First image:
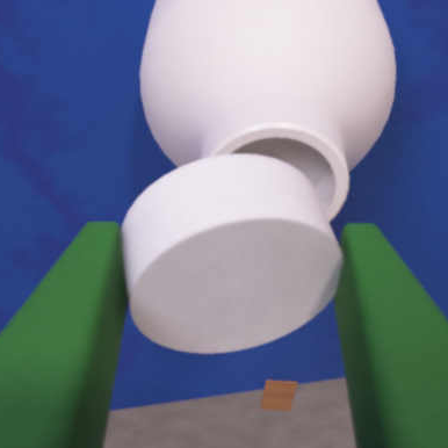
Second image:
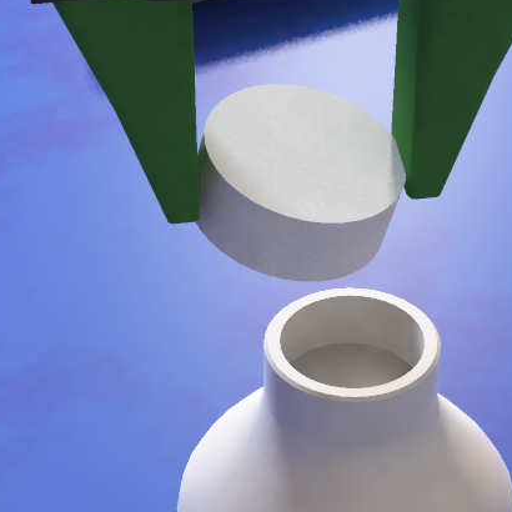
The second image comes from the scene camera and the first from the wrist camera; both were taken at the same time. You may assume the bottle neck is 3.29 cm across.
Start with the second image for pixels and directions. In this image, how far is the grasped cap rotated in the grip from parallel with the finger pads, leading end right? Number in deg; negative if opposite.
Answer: -13
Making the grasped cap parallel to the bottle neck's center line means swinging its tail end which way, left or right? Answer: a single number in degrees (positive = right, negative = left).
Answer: -14
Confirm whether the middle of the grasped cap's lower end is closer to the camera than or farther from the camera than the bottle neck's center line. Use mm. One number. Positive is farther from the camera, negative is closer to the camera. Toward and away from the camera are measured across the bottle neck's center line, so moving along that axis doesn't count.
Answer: 7
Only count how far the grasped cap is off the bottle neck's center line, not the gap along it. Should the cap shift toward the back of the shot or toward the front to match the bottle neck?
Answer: Toward the front
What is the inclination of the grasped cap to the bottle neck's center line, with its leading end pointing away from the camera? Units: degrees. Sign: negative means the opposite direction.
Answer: 5
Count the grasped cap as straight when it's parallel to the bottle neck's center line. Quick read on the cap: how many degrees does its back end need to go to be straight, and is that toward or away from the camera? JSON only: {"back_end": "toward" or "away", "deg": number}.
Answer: {"back_end": "away", "deg": 5}
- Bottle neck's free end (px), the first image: (274, 190)
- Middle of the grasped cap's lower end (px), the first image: (222, 231)
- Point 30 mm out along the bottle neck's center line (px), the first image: (281, 287)
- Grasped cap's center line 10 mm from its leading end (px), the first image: (233, 273)
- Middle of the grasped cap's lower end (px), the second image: (286, 211)
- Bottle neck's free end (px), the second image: (352, 340)
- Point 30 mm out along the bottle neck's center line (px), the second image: (356, 210)
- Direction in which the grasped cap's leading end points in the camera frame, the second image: [-0.18, 0.66, 0.73]
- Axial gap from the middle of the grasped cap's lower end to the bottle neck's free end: 25 mm
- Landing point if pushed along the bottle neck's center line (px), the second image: (285, 316)
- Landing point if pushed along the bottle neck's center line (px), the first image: (223, 154)
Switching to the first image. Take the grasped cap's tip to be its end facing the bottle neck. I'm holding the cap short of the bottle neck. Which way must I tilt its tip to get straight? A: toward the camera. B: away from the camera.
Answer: B
